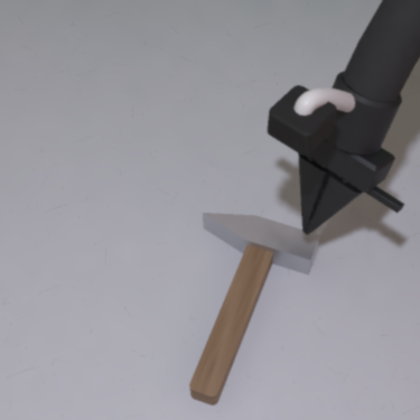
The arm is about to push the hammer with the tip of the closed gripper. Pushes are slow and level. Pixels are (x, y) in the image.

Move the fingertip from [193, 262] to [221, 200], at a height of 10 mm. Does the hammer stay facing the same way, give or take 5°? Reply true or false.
false
